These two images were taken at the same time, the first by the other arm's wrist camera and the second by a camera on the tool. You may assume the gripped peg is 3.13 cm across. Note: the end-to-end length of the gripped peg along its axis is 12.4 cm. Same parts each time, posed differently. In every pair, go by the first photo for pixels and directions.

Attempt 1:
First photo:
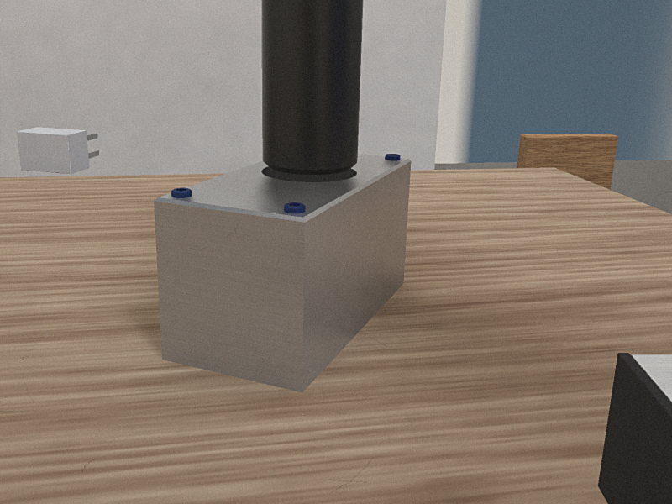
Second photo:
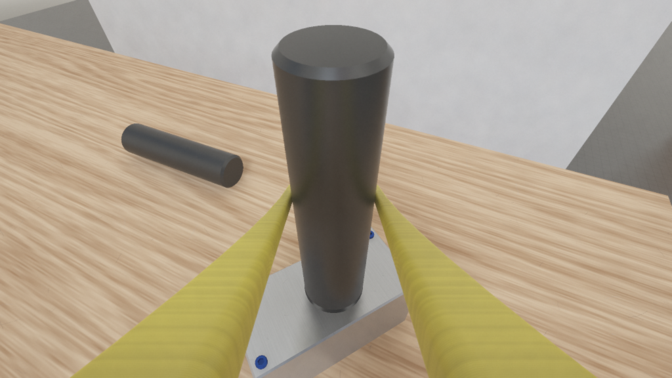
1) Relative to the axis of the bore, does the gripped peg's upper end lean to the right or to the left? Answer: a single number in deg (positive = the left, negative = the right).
0
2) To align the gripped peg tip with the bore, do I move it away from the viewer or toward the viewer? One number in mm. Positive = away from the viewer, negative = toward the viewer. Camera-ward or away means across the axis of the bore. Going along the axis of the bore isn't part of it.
0.1
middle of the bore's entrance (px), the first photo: [309, 171]
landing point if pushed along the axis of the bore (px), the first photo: [309, 171]
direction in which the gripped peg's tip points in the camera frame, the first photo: [-0.02, 0.95, 0.31]

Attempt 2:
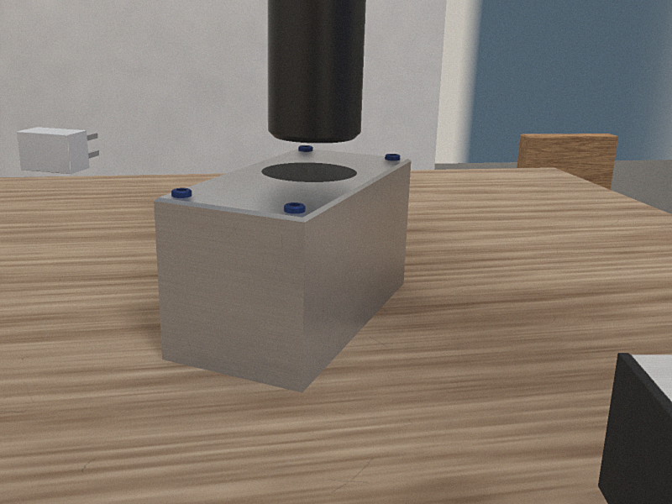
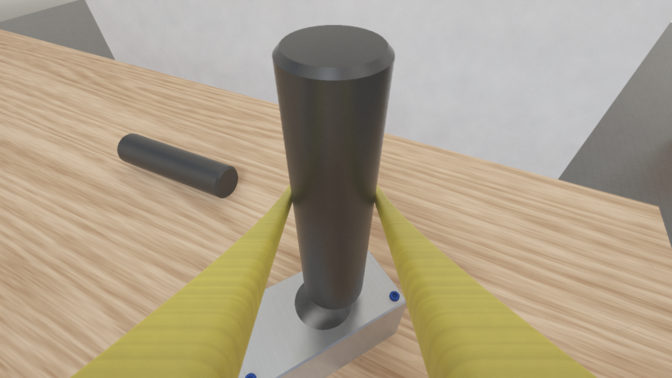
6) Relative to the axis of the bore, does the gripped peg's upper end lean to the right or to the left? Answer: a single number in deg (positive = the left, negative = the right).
0
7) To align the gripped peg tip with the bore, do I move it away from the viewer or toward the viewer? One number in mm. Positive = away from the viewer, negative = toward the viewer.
-7.3
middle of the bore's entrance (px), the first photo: [309, 171]
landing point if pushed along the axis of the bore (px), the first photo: [313, 167]
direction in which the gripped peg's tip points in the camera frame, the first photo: [-0.02, 0.95, 0.31]
